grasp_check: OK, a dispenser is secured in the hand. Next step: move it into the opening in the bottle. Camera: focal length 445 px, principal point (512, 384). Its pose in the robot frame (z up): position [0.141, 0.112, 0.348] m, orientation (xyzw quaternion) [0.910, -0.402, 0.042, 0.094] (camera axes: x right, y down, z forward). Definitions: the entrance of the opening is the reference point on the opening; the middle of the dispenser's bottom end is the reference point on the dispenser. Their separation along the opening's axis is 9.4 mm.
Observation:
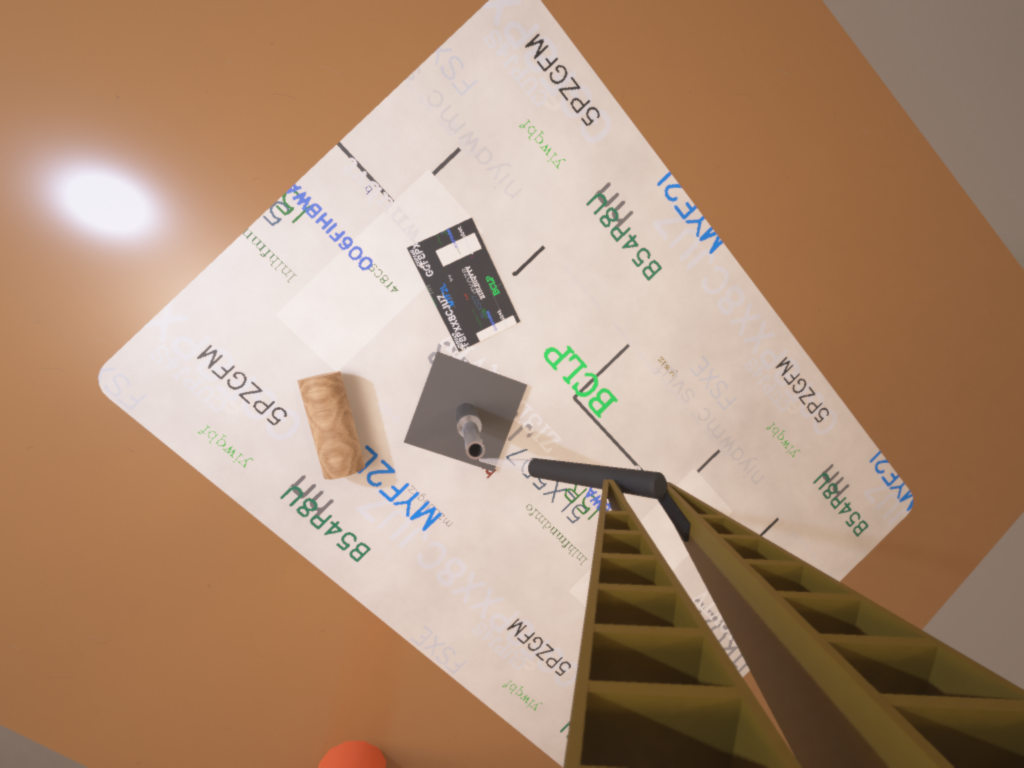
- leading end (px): (480, 459)
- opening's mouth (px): (475, 450)
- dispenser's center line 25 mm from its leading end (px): (504, 463)
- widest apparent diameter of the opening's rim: 14 px
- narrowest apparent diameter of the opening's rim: 13 px
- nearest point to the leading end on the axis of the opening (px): (476, 455)
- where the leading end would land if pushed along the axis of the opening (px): (478, 454)
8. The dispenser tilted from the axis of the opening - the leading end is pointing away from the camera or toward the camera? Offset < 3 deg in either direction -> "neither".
away
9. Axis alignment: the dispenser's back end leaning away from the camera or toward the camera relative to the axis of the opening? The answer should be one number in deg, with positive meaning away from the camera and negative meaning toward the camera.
-5
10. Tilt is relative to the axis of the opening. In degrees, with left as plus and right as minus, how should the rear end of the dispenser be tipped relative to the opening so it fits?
+27°
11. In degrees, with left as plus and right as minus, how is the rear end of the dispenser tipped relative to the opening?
-27°
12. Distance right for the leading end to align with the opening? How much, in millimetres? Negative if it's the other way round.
-1
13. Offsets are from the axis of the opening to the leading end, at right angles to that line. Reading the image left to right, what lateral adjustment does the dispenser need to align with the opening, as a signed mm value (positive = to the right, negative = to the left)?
-1 mm
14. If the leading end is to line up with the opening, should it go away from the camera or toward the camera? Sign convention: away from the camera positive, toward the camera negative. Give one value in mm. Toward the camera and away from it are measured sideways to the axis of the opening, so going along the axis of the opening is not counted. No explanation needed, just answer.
-3
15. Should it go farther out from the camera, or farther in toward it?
Farther in toward the camera, 3 mm.
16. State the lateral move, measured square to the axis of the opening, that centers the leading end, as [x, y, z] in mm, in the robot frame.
[0.7, 3.1, 0.0]
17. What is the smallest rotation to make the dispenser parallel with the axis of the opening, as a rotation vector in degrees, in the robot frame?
[-11, -25, 0]
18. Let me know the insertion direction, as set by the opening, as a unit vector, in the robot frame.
[0.00, 0.00, -1.00]
